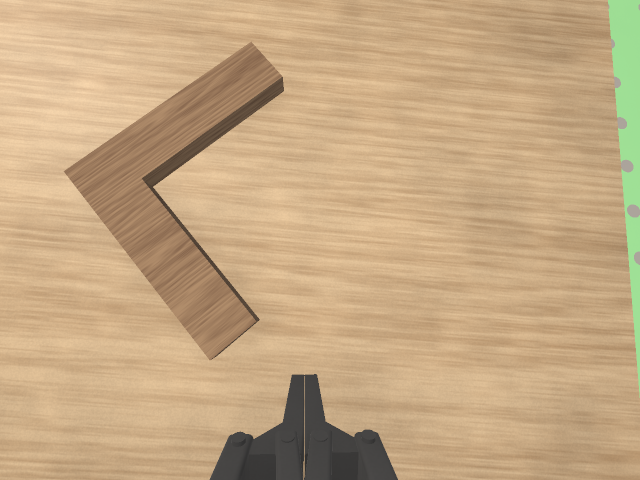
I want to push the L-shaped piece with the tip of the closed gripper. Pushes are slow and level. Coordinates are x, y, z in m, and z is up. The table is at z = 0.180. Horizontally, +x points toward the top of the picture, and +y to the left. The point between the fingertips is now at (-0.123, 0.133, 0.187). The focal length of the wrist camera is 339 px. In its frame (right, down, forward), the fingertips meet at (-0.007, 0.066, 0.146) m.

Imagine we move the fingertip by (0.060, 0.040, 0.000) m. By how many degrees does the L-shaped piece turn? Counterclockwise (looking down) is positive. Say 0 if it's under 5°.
0
